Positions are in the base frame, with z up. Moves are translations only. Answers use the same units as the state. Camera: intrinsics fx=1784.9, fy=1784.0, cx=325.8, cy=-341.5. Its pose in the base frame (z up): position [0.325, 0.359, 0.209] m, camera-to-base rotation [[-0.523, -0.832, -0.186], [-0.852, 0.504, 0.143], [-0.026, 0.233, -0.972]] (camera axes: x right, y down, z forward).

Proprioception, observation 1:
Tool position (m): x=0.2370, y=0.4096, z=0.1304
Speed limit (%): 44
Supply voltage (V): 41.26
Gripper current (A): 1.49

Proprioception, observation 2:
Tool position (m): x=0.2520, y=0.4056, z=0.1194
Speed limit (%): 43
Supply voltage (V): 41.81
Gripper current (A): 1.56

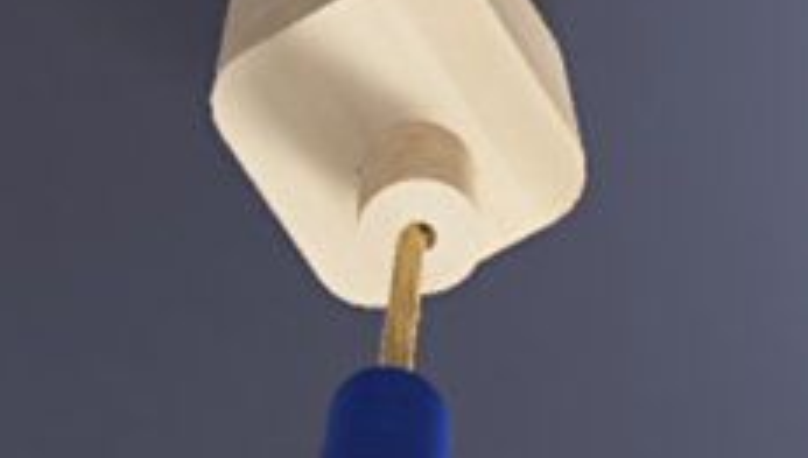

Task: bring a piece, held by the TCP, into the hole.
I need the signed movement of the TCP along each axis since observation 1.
x=0.0150, y=-0.0040, z=-0.0110

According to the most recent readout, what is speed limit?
43%
